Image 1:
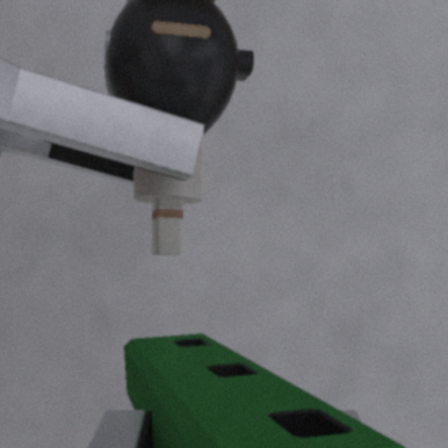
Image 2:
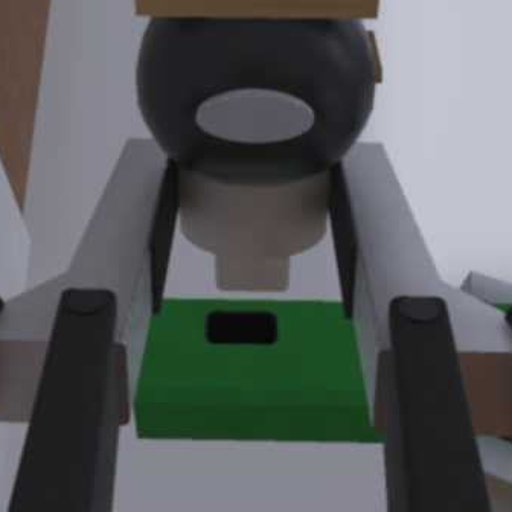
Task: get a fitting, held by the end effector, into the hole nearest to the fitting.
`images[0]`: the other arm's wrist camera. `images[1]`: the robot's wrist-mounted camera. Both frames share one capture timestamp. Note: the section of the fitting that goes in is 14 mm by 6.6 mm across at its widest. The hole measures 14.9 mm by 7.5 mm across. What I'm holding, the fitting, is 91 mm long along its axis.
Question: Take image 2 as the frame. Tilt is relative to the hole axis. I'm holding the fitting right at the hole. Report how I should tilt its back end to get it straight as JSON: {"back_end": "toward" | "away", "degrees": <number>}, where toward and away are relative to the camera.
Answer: {"back_end": "toward", "degrees": 5}
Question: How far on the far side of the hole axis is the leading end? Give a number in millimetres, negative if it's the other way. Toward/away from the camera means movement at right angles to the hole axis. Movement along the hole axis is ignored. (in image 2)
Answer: -5.5
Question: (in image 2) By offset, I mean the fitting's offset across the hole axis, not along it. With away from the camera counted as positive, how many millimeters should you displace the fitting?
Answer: 5.5 mm
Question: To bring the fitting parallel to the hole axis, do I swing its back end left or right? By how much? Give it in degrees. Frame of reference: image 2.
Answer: 0°
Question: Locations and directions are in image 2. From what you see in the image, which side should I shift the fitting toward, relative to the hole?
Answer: The left
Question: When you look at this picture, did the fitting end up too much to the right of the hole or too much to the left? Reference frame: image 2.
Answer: right
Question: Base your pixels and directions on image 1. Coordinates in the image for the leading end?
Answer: (166, 255)
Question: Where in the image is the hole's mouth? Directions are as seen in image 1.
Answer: (191, 342)
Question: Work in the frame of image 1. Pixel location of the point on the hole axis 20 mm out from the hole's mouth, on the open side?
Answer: (186, 267)
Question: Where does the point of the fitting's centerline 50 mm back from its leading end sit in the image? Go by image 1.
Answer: (170, 56)
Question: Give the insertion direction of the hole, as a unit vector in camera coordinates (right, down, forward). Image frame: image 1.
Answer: [0.05, 0.99, 0.11]
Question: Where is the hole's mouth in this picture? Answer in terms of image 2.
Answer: (241, 327)
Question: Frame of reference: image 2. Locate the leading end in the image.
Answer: (252, 278)
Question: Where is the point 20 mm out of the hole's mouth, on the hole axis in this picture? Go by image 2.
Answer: (241, 267)
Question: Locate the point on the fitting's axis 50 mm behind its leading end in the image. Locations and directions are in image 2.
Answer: (255, 59)
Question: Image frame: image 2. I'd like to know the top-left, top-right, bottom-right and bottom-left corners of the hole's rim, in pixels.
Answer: (207, 311), (275, 312), (276, 343), (205, 342)
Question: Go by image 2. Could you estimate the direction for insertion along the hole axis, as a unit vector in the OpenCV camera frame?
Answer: [0.00, 0.80, 0.60]
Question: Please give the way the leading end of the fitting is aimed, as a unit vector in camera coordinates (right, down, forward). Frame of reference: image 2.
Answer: [0.00, 0.85, 0.53]
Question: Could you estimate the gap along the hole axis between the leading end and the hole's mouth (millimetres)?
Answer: 23.5 mm
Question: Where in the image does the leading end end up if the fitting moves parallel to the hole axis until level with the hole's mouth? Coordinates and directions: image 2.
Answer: (250, 350)
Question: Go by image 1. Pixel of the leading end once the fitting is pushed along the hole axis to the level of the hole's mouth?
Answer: (171, 345)
